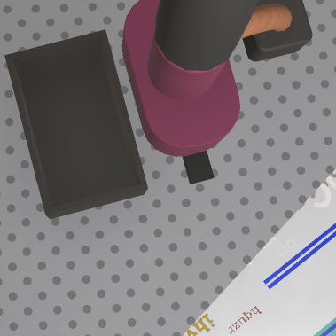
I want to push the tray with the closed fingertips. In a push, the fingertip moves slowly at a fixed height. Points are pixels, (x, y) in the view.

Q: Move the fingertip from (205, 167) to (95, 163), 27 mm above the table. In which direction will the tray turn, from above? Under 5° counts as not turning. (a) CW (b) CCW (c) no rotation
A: a

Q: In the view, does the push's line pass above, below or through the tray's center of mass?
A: Below it

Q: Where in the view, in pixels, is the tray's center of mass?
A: (77, 128)
